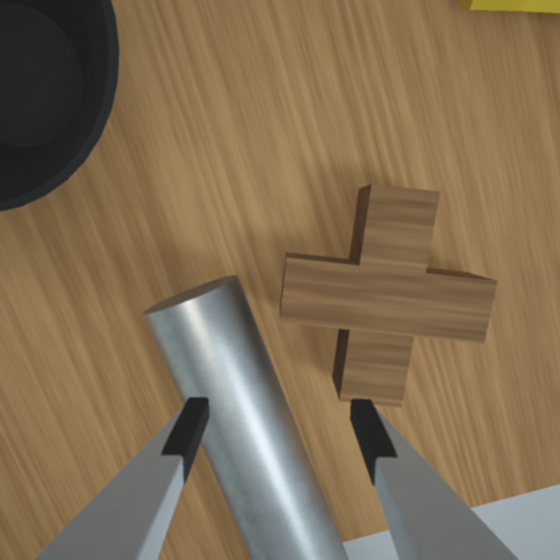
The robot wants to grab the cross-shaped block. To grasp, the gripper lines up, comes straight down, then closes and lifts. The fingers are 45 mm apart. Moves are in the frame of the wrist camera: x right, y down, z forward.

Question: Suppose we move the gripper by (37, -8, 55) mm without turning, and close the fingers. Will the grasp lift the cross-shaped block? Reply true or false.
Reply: true

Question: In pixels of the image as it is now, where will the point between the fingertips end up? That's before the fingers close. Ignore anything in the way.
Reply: (359, 349)
